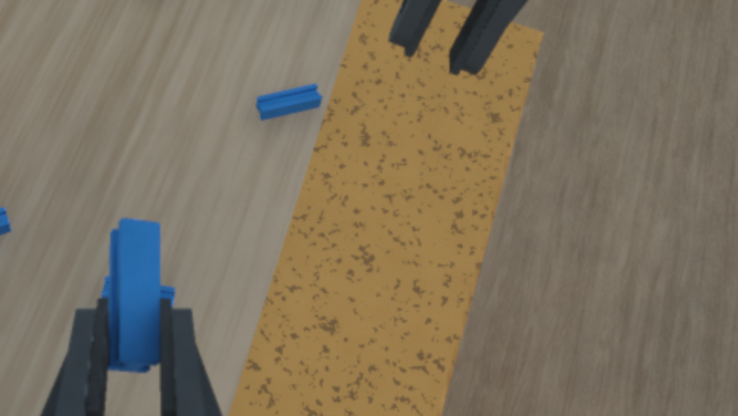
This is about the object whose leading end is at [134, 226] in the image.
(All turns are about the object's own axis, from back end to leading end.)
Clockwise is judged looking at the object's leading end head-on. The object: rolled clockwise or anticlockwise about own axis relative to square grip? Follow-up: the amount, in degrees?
Anticlockwise, 18.8°
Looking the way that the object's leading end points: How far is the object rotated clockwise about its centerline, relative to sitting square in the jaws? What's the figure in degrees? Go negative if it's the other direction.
18.8
